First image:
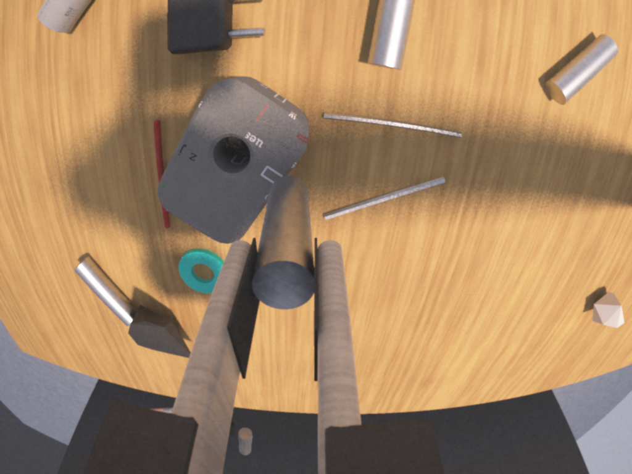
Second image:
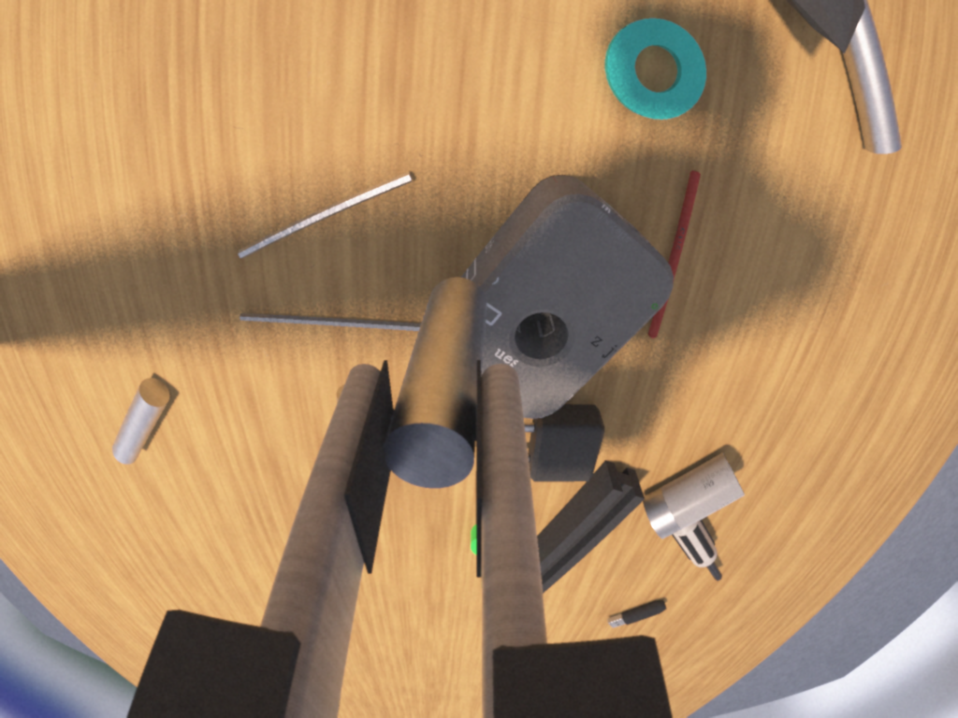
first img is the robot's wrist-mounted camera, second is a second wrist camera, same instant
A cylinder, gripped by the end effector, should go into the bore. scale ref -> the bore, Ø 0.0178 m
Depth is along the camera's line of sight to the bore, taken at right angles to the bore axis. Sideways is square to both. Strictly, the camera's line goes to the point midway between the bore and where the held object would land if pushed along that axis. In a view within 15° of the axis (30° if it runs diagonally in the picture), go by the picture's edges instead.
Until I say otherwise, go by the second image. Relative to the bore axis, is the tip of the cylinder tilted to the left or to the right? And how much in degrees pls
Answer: right, 2.9 degrees
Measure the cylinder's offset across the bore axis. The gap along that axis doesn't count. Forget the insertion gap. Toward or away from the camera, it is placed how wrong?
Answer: Too much toward the camera
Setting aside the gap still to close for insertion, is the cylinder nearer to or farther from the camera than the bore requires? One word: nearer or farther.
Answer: nearer
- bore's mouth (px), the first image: [230, 156]
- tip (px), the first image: [289, 193]
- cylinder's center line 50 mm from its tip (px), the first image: [285, 257]
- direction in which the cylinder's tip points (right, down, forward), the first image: [-0.05, -0.51, 0.86]
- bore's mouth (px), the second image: [542, 339]
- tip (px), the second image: [458, 303]
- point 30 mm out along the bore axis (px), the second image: [554, 395]
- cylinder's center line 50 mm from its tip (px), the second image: [436, 411]
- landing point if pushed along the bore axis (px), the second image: [458, 294]
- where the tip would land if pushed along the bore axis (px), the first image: [290, 187]
